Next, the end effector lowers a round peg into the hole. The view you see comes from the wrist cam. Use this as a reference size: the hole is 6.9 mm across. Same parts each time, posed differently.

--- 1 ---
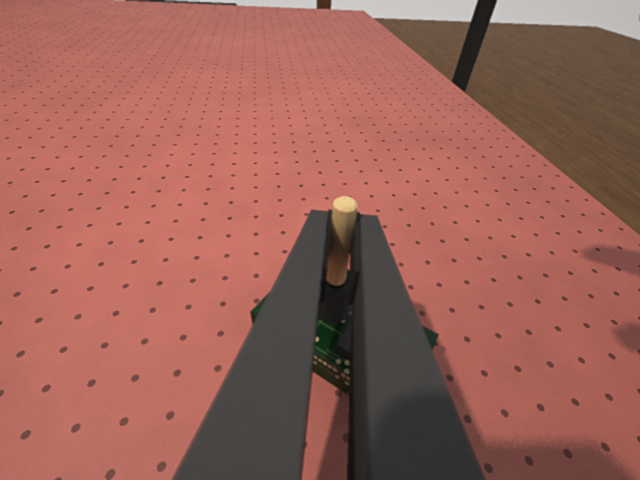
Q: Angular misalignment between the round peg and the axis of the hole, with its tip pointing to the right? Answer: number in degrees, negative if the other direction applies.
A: 0

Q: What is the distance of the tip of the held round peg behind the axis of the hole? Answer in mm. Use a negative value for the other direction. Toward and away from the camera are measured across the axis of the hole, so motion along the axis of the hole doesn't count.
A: 0

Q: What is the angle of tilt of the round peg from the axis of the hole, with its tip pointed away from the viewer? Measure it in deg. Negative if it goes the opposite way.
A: 0

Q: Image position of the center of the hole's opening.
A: (335, 279)

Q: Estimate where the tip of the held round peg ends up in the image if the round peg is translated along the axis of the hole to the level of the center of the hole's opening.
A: (335, 279)

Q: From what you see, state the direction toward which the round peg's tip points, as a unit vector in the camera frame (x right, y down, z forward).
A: [-0.05, 0.72, 0.70]

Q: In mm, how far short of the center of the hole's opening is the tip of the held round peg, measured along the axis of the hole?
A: 0 mm

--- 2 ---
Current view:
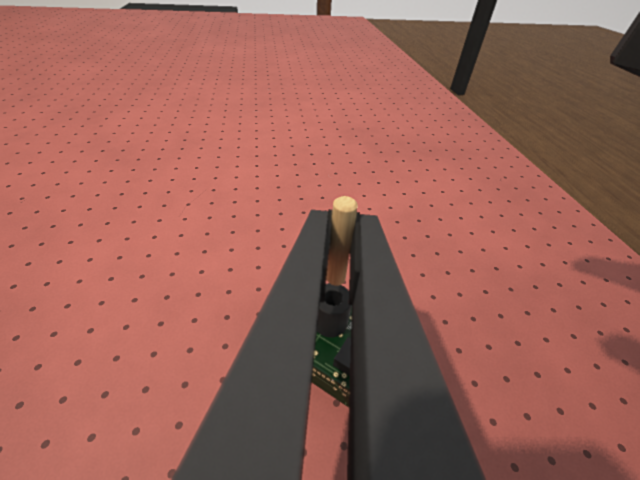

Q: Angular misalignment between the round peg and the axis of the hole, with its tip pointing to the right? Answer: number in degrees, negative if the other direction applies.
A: 0

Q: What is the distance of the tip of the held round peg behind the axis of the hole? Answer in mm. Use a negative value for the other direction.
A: 0

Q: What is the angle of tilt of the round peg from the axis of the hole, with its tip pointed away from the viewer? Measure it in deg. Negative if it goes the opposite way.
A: 0

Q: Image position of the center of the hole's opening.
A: (333, 297)

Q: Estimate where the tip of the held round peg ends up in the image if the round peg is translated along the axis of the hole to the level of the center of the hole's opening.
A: (333, 297)

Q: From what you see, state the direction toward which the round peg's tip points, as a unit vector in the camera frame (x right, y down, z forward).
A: [-0.05, 0.72, 0.70]

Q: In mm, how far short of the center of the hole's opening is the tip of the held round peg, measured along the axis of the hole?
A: 11 mm

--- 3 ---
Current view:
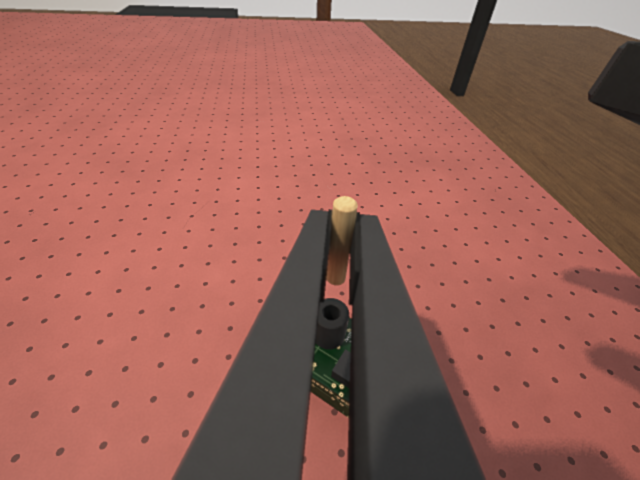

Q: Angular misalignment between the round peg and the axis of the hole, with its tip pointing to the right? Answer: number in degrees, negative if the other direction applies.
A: 0

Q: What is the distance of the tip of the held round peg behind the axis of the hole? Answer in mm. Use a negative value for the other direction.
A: 0

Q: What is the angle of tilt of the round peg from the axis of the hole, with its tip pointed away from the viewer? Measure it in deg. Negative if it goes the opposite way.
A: 0

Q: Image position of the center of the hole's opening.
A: (331, 312)

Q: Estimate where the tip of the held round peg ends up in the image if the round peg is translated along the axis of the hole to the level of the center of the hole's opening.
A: (331, 312)

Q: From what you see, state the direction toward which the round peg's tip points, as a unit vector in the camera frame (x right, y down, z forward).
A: [-0.05, 0.72, 0.70]

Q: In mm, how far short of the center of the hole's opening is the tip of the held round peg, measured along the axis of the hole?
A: 20 mm

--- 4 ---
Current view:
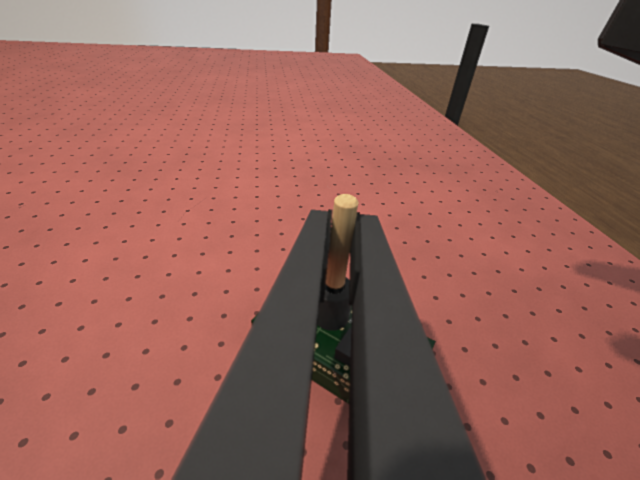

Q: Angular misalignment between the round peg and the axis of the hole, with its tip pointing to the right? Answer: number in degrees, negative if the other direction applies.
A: -1

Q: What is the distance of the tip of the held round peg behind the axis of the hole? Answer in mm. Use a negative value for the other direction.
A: -3

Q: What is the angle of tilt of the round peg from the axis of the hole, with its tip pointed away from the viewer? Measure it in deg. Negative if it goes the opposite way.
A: 1

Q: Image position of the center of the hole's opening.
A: (334, 286)

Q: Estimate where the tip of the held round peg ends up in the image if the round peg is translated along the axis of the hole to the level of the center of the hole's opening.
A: (333, 293)

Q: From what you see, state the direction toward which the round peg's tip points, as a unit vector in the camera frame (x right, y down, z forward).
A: [-0.07, 0.77, 0.63]

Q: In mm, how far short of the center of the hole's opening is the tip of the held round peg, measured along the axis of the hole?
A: 5 mm

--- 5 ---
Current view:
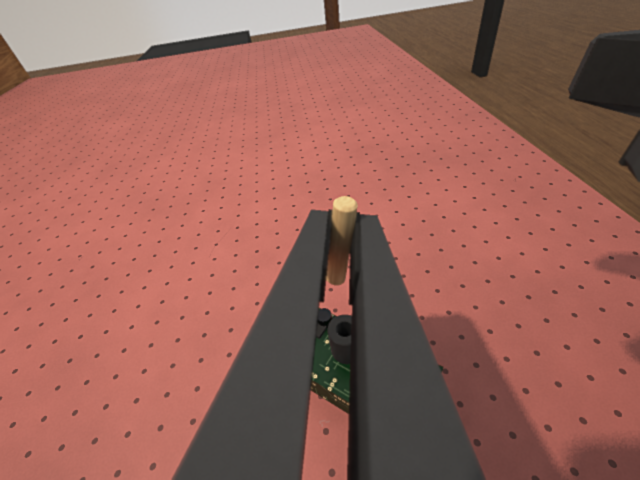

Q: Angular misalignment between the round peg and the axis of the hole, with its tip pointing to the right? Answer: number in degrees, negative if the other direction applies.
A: -9

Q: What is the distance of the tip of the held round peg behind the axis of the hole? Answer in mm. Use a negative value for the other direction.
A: 2

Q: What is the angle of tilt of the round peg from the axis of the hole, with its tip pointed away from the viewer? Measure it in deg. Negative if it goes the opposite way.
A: 1

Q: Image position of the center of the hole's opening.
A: (344, 328)

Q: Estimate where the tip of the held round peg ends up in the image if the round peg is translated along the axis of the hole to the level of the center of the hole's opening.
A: (341, 325)

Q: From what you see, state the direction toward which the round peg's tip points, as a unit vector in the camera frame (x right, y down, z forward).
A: [-0.05, 0.72, 0.70]

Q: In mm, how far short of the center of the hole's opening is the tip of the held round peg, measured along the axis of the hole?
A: 30 mm

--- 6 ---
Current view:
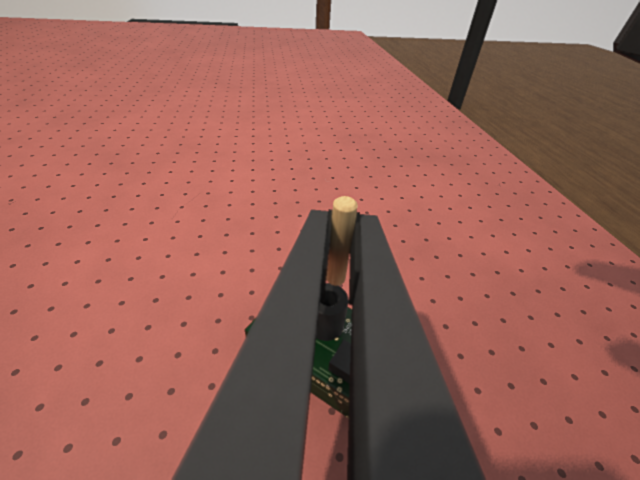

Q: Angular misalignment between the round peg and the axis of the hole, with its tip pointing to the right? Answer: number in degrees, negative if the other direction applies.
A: 0

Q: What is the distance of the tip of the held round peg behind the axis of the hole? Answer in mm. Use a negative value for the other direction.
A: 3

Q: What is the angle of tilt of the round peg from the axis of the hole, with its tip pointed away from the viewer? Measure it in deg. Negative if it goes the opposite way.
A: 2

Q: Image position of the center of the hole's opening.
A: (328, 297)

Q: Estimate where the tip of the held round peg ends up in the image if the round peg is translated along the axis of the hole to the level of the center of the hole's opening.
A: (334, 290)

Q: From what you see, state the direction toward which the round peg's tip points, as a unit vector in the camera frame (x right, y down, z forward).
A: [-0.05, 0.72, 0.70]

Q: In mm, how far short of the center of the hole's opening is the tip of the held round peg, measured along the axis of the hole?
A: 6 mm

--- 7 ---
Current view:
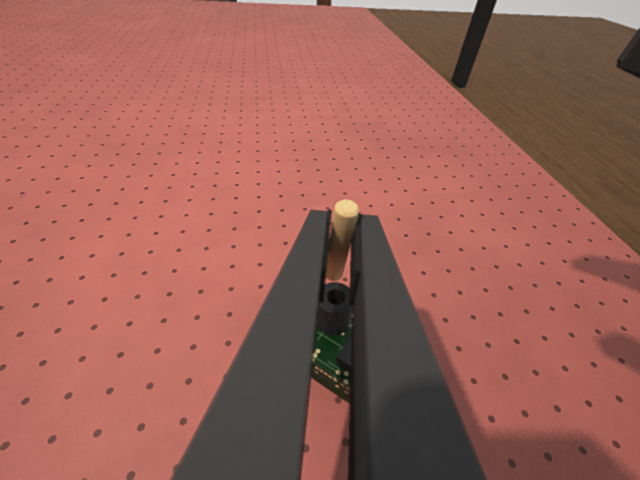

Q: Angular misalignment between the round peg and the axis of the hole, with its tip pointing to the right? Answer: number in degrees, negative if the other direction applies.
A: -2

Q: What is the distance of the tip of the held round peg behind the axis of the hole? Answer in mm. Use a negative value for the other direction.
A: 1

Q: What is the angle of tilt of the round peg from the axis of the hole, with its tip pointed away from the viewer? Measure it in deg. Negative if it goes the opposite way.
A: 5

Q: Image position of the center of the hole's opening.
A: (336, 296)

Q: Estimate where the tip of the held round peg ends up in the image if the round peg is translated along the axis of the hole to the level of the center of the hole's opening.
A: (330, 292)

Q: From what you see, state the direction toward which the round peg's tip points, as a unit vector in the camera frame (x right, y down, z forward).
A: [-0.09, 0.63, 0.77]

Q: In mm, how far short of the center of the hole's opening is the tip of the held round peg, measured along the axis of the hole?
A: 11 mm

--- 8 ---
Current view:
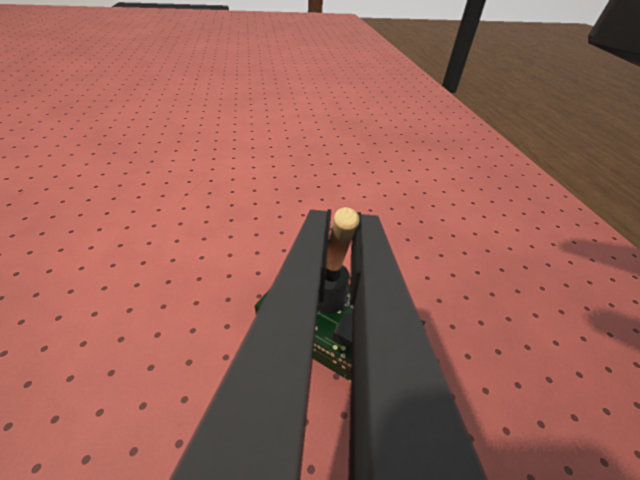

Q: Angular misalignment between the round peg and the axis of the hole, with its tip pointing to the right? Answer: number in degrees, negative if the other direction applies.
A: -4

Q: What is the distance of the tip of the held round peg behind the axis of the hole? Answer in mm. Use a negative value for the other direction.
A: -2

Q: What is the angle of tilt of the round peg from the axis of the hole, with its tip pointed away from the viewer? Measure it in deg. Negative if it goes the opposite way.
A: 20

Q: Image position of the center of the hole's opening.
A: (331, 274)

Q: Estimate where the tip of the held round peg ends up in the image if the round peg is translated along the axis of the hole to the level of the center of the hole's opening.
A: (331, 277)

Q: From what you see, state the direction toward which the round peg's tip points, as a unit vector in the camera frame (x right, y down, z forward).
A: [-0.08, 0.43, 0.90]

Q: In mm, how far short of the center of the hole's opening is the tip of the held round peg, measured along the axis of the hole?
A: 8 mm
